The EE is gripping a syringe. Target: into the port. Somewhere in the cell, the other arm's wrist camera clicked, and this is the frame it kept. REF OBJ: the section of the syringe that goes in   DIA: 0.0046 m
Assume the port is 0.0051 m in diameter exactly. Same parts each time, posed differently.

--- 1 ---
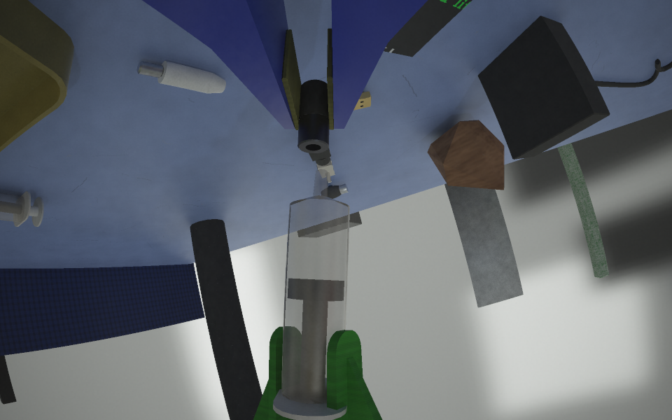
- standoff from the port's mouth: 7.3 mm

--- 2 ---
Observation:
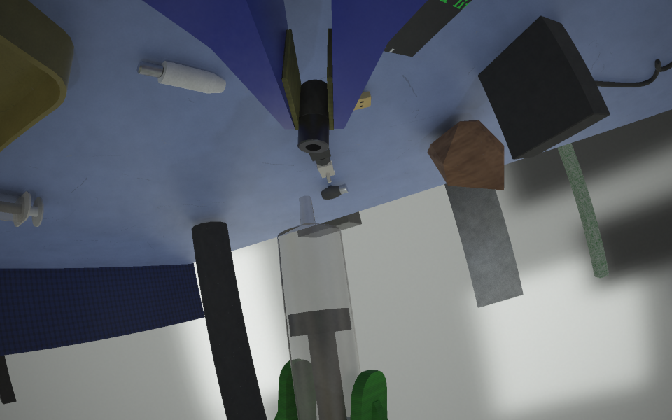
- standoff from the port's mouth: 17.3 mm

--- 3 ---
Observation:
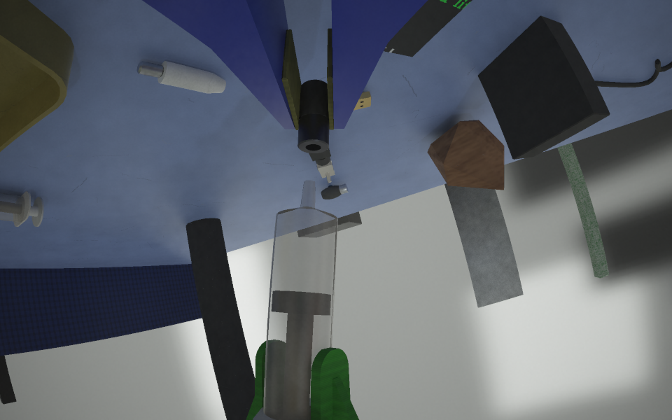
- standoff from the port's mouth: 11.6 mm

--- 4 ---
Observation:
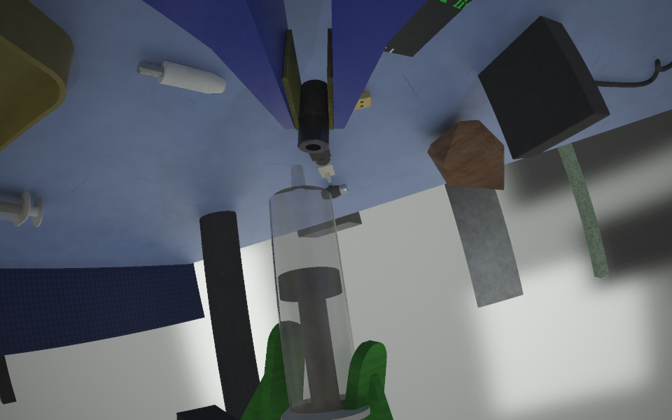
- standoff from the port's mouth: 7.1 mm

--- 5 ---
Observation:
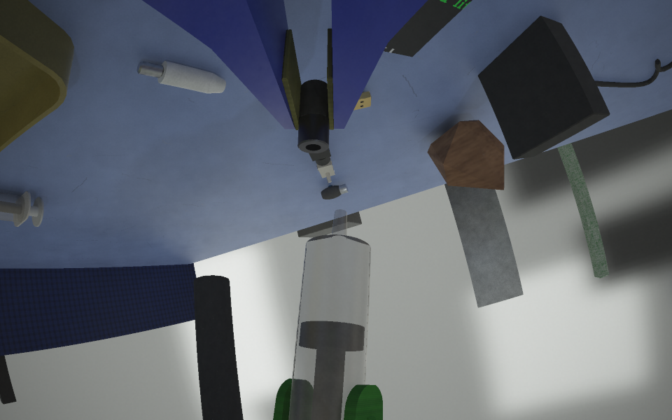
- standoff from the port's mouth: 21.5 mm

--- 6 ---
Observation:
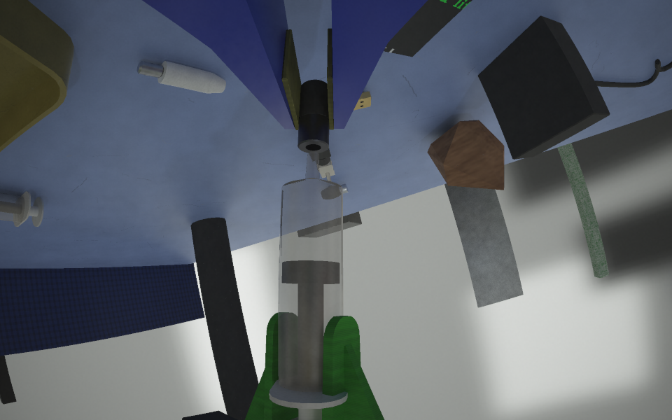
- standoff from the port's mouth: 2.5 mm
